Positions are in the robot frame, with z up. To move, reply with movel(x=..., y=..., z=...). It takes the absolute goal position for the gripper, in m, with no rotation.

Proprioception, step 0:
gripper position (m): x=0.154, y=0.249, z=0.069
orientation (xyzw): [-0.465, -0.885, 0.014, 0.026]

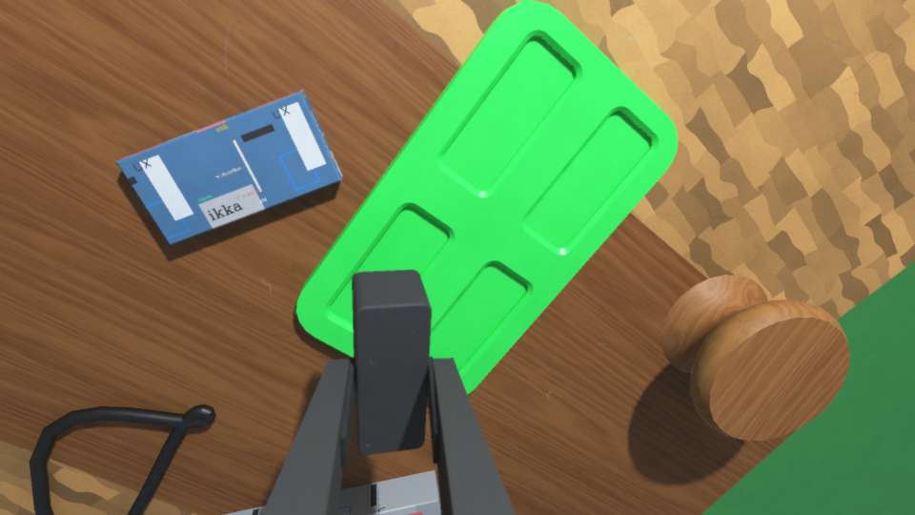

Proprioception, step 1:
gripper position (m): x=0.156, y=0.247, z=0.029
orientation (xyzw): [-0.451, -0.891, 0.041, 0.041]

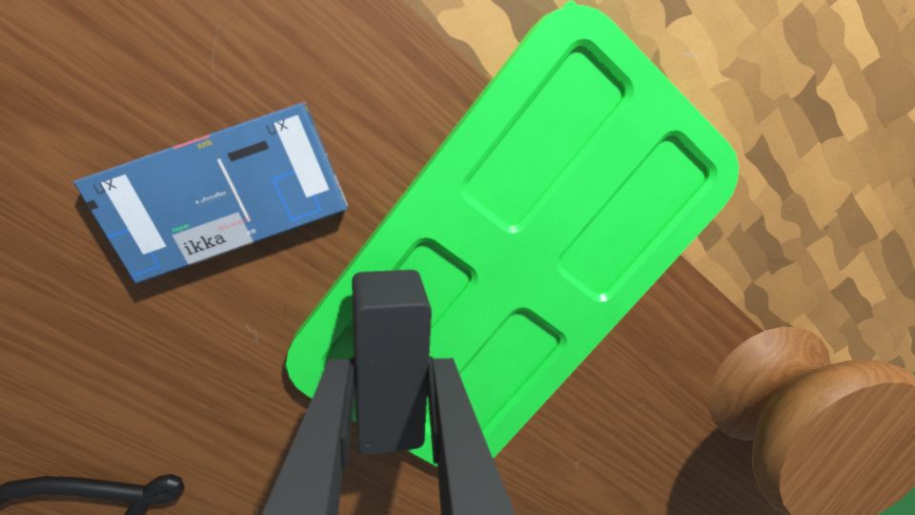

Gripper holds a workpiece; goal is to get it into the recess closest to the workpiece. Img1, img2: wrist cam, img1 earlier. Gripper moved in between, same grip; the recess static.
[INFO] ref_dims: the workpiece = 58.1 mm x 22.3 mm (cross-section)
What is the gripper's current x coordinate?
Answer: 0.156

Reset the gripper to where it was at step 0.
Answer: movel(x=0.154, y=0.249, z=0.069)
